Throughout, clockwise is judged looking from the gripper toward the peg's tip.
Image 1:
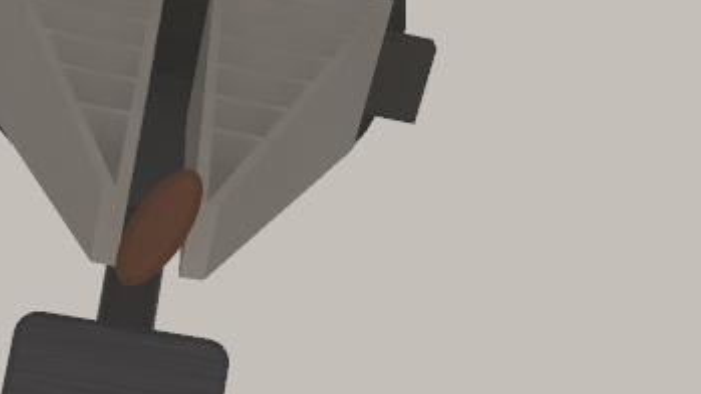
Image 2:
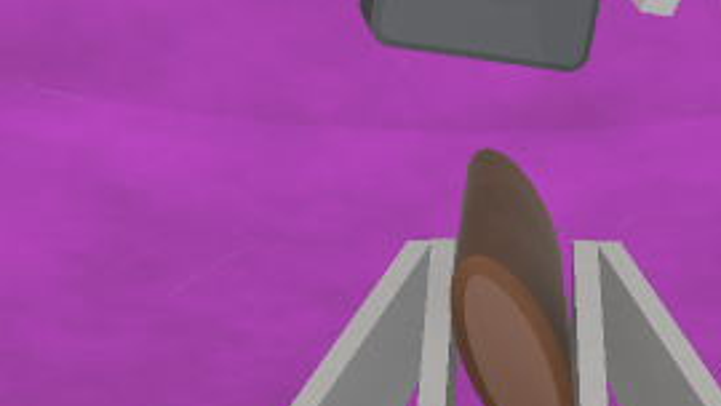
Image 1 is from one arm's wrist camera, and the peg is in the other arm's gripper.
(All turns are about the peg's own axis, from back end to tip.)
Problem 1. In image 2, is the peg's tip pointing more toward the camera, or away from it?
away

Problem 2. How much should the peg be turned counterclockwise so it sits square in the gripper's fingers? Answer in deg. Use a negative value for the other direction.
-23

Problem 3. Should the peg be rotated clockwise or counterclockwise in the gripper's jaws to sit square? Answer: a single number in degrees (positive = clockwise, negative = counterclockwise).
23
